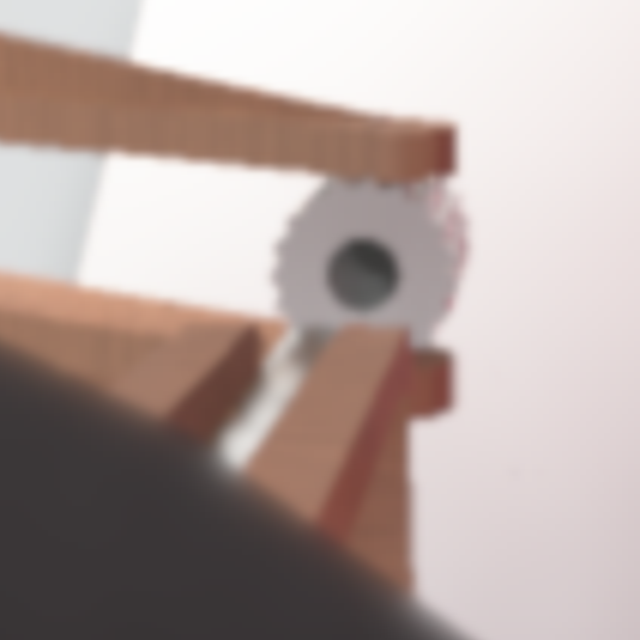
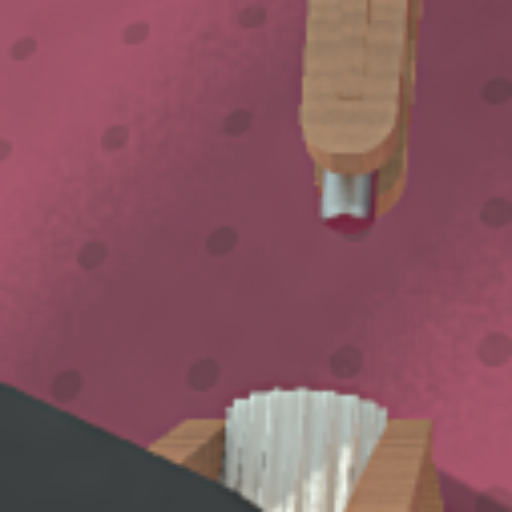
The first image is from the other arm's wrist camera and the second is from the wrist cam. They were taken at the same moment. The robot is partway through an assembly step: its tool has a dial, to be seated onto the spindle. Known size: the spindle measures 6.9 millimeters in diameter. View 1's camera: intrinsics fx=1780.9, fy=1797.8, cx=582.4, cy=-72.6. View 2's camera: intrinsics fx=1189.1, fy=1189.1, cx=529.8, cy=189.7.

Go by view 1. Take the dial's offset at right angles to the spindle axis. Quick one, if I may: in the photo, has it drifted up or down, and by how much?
Up, 2.6 mm

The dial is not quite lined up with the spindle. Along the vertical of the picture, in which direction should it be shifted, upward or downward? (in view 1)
Downward
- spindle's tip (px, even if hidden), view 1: (316, 364)
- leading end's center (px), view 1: (363, 275)
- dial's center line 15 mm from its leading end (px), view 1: (380, 247)
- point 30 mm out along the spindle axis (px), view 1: (361, 290)
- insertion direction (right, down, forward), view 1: [0.00, 0.00, -1.00]
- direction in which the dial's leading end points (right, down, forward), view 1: [0.00, 0.00, -1.00]
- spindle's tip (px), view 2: (347, 223)
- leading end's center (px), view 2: (310, 416)
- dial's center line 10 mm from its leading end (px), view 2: (302, 503)
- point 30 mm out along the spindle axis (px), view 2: (328, 461)
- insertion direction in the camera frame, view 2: [0.00, -0.87, 0.49]
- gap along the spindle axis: 24.5 mm
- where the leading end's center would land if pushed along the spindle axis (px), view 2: (327, 226)
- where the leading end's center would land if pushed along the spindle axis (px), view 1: (326, 332)
